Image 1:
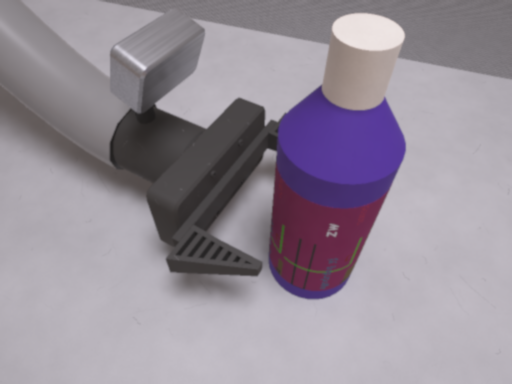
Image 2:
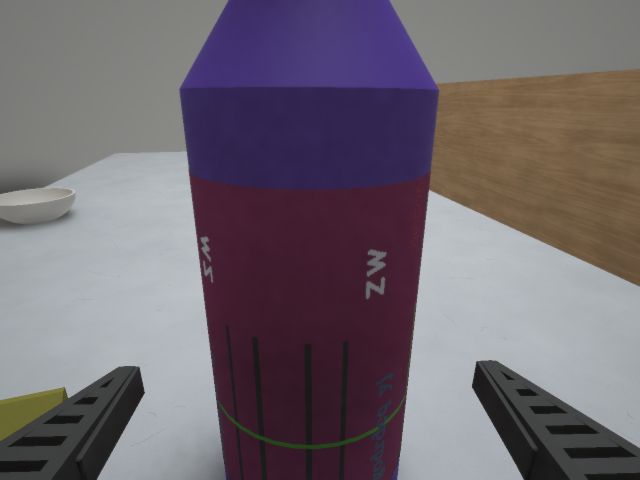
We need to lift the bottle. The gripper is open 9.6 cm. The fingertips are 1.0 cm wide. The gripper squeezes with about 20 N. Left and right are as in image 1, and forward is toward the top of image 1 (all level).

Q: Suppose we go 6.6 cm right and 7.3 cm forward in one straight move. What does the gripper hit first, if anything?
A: The bottle
